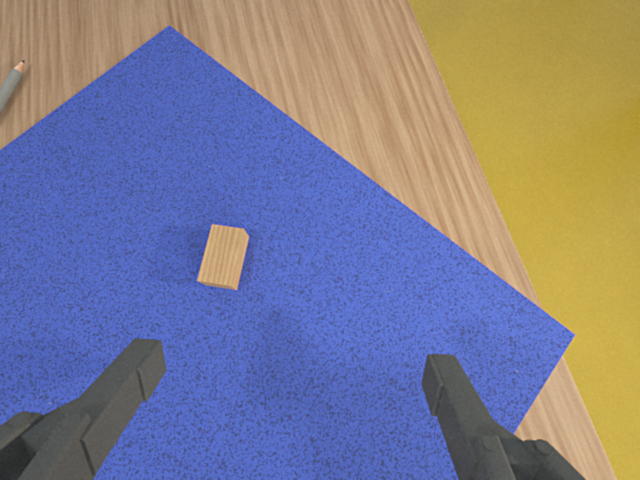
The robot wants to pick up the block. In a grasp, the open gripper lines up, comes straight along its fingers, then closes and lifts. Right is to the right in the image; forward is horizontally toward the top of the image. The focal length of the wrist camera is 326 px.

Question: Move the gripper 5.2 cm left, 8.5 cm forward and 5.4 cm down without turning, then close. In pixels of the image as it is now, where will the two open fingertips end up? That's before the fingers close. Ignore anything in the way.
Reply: [140, 212] and [305, 220]

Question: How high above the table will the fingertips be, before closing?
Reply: 2.6 cm

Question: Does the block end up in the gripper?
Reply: No.

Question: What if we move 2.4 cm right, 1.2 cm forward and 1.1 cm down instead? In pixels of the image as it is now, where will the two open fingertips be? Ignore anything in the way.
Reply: [231, 326] and [466, 338]

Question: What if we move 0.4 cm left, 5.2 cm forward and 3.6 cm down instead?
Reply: [199, 256] and [388, 265]

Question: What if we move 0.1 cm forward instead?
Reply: [164, 353] and [423, 366]

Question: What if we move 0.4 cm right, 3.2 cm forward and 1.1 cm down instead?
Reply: [193, 282] and [419, 293]

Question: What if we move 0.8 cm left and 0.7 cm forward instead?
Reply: [149, 338] and [404, 351]

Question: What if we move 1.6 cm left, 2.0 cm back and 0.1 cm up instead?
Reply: [113, 409] and [387, 424]

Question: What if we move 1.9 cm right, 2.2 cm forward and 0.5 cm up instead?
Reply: [212, 300] and [467, 313]

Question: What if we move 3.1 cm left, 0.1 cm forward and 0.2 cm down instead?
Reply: [92, 352] and [346, 366]
